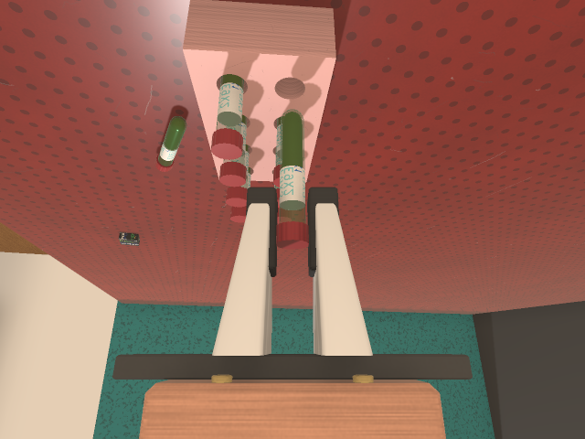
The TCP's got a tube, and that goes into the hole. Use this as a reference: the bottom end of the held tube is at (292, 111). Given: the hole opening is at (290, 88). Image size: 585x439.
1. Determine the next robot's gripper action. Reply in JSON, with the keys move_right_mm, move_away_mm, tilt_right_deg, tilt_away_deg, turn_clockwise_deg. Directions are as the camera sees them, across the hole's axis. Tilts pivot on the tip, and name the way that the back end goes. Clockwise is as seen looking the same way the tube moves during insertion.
{"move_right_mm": -0.9, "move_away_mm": -0.9, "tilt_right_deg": 0, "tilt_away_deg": 0, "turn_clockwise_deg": 0}
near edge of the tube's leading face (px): (292, 108)
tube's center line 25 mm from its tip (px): (292, 170)
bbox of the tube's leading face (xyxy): [287, 108, 297, 115]
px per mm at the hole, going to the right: 2.6
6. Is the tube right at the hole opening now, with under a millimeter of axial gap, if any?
no
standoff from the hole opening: 10 mm
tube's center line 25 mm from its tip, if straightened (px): (292, 170)
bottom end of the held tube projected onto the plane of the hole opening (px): (292, 90)
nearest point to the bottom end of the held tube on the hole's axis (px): (289, 110)
